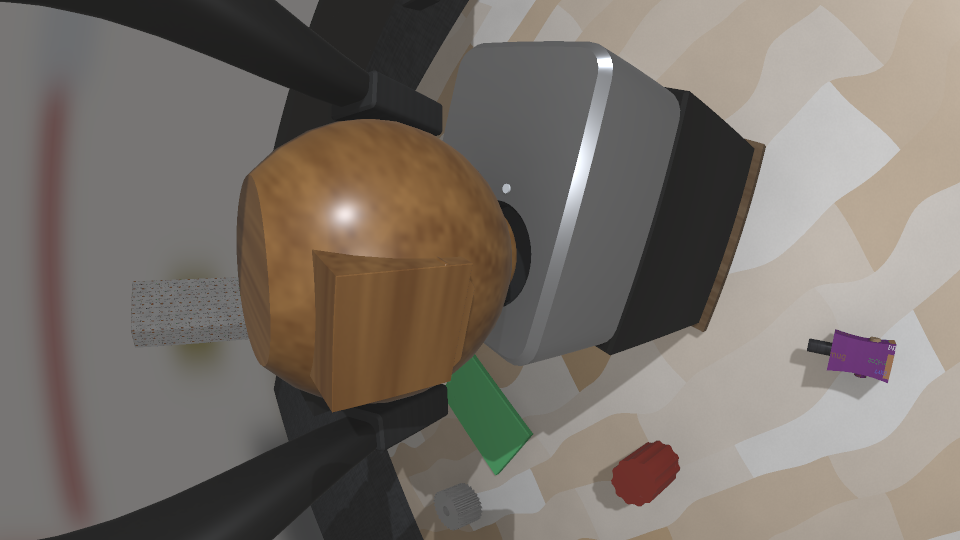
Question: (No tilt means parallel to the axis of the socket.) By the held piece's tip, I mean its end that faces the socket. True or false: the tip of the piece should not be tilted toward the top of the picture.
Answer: True
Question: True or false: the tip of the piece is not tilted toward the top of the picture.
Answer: False
